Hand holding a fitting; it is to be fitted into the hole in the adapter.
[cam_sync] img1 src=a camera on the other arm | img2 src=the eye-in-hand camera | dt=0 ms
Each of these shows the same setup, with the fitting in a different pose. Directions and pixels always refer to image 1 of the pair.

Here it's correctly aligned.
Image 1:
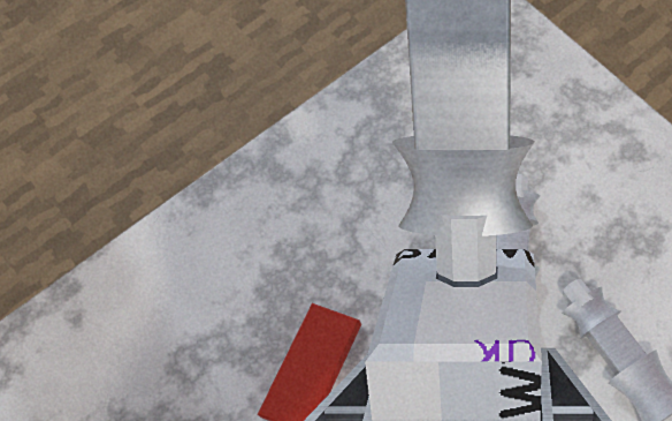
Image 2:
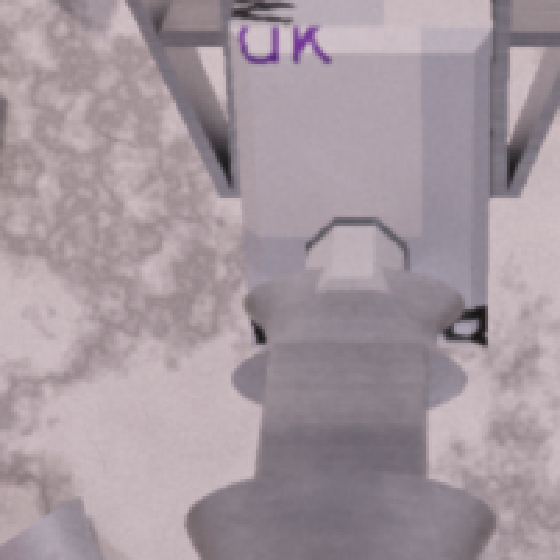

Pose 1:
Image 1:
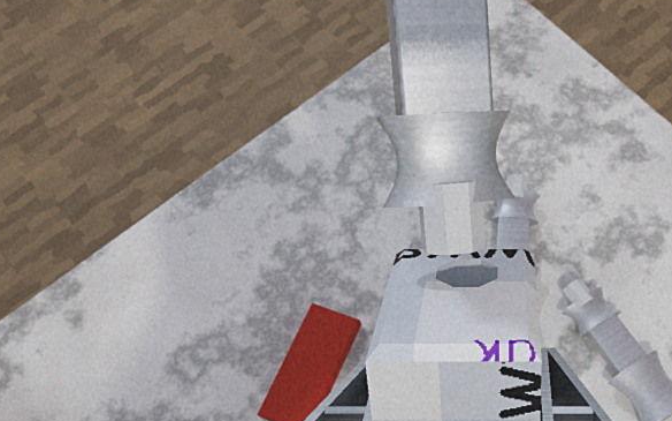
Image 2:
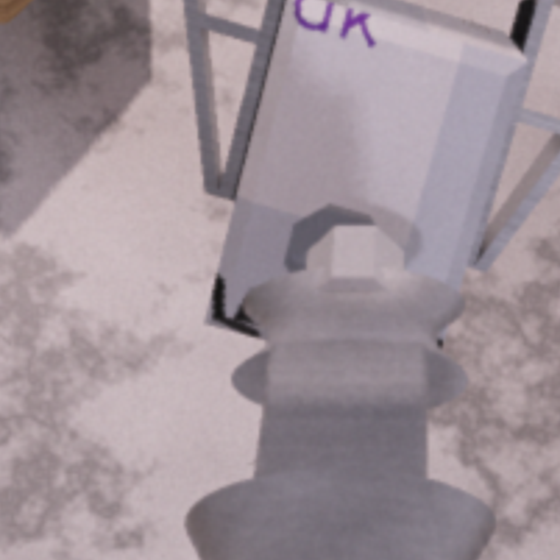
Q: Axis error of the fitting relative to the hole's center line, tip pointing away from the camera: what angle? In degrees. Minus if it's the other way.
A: -17

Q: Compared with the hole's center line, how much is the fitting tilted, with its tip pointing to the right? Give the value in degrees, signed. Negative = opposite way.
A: 2

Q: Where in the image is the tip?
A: [453, 250]

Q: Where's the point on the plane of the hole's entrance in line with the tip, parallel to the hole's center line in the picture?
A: [454, 273]

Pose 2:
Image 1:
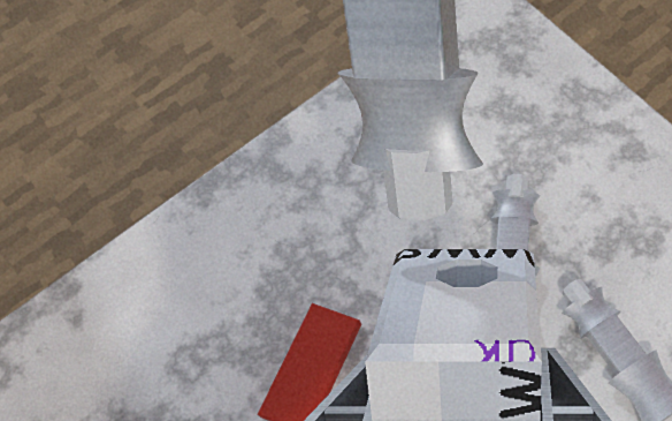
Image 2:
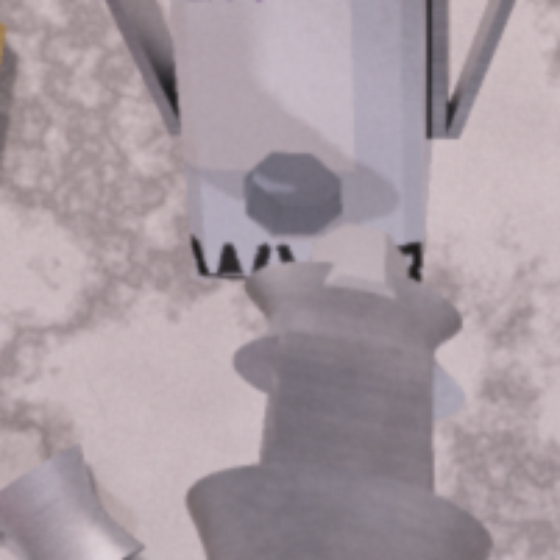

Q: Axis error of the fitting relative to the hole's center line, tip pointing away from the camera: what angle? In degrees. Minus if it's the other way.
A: 0

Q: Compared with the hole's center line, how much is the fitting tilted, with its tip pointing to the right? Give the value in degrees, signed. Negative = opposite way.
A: 2

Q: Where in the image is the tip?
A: [421, 208]

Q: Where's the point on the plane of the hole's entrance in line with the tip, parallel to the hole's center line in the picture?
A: [424, 266]

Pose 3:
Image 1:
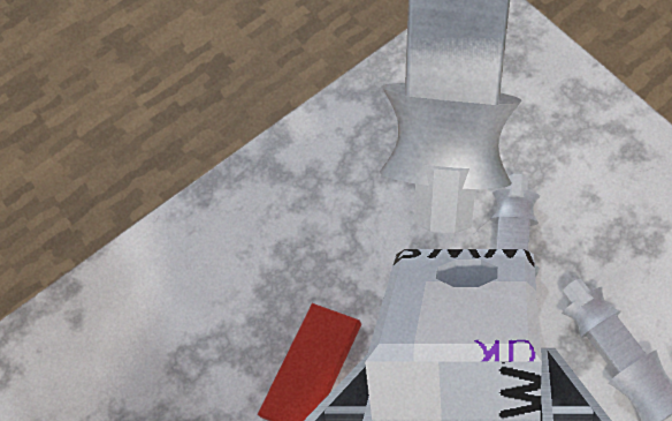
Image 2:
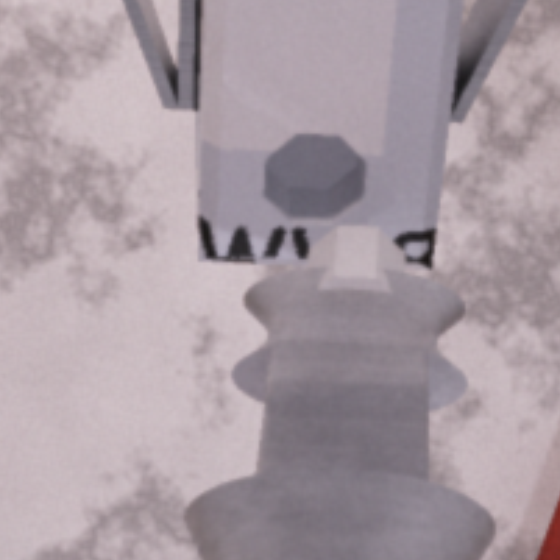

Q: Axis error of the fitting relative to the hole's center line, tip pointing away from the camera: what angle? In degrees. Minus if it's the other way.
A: 2

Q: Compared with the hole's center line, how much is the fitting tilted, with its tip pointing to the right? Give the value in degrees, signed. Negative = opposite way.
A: -6

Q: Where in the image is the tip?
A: [442, 221]

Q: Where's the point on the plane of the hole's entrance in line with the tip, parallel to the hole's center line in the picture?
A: [444, 257]

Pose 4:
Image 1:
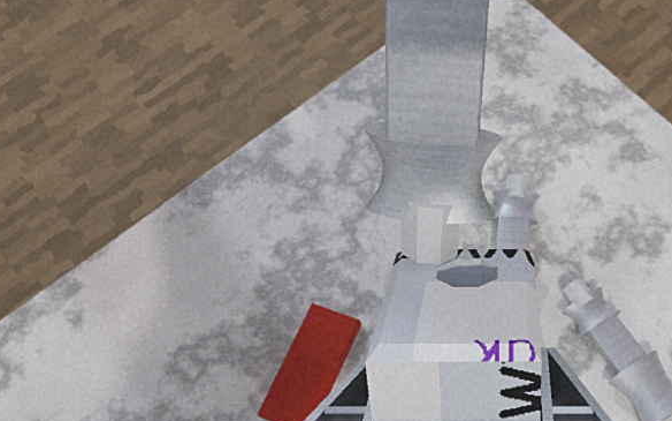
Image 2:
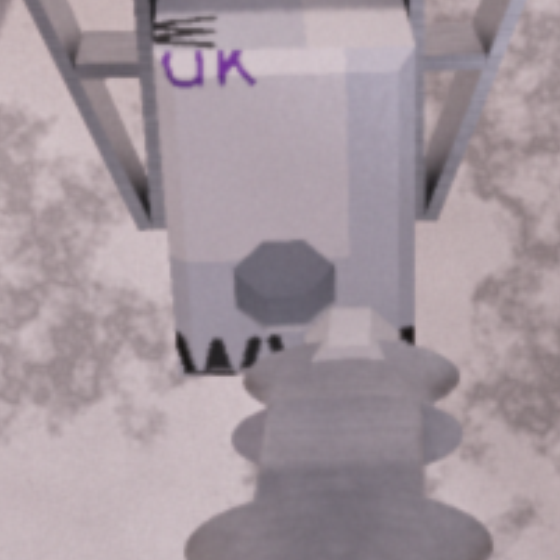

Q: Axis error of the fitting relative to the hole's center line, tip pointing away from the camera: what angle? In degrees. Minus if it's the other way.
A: 7

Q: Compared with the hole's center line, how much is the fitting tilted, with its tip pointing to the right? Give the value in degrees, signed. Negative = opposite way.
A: -5

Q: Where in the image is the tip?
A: [429, 249]

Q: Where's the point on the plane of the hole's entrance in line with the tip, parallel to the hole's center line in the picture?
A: [430, 254]
